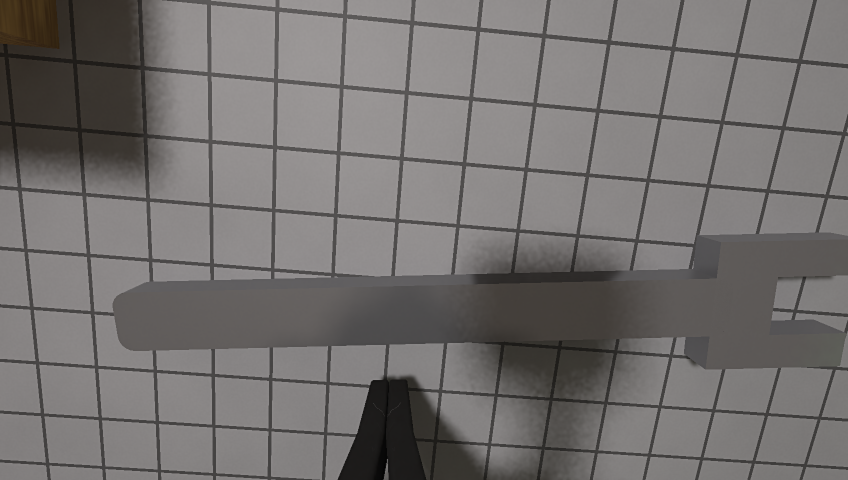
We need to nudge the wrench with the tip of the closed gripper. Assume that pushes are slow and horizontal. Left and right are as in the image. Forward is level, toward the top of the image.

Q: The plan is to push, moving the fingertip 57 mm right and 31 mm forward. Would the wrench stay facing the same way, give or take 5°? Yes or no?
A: Yes

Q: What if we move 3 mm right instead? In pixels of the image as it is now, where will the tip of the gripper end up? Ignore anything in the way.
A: (400, 396)
